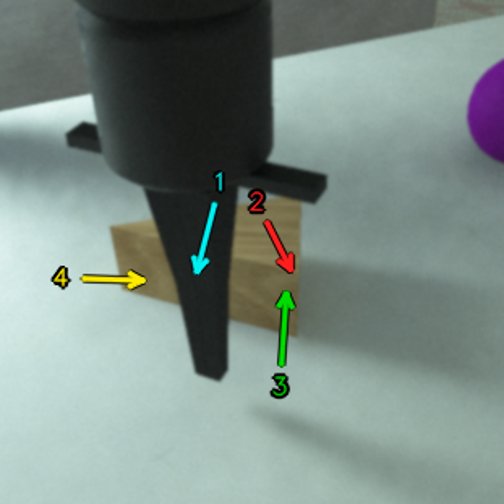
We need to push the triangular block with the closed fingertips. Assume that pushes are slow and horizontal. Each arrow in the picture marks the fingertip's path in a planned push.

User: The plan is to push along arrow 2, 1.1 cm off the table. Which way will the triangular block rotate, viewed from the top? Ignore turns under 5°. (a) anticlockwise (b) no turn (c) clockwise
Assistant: c
